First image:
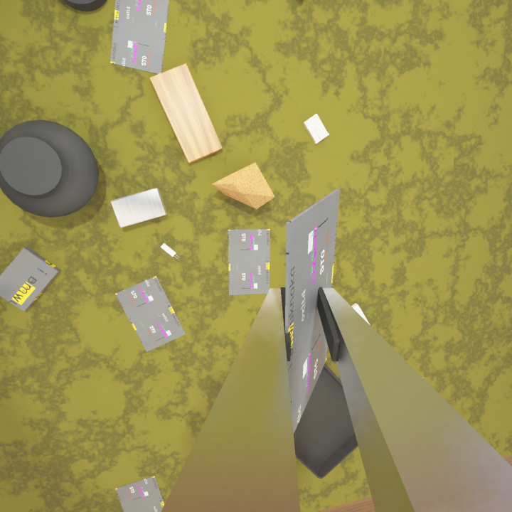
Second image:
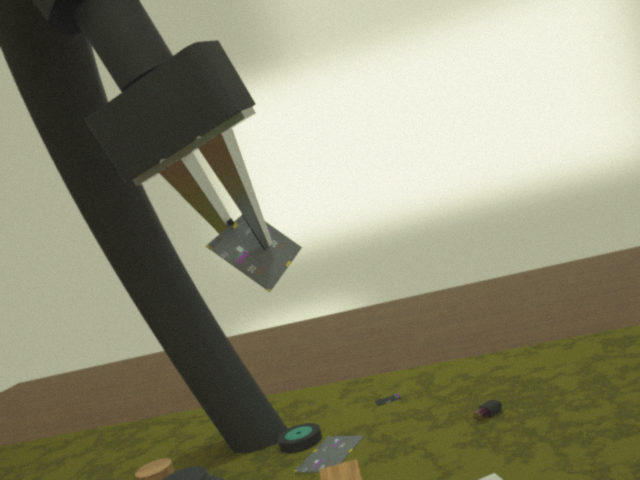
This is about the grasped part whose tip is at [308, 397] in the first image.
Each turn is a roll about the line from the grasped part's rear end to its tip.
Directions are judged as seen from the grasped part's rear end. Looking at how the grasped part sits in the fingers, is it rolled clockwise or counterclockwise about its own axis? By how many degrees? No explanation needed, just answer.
25.4 degrees clockwise

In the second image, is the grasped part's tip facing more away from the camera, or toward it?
Toward
